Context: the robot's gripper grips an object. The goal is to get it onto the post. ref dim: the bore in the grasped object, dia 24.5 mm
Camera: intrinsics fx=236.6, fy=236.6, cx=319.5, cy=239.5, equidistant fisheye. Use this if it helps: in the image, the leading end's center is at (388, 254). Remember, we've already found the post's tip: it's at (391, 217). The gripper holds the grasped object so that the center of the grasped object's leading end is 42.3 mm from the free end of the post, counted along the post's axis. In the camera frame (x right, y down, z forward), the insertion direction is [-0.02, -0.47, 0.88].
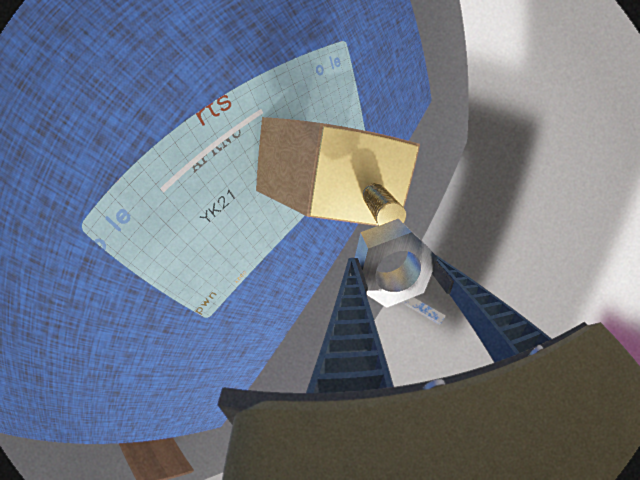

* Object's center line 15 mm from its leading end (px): (395, 267)
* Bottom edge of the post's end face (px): (389, 230)
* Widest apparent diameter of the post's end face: 29 px
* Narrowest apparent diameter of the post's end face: 26 px
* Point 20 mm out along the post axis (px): (400, 229)
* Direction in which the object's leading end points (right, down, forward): [-0.02, -0.40, 0.92]
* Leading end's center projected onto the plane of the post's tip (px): (372, 224)

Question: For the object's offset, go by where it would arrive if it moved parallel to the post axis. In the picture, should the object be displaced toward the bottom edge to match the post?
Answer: No

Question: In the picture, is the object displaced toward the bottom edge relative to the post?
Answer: Yes

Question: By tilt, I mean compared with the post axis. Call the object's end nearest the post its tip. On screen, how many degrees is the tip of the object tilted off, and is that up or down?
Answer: 4°, down
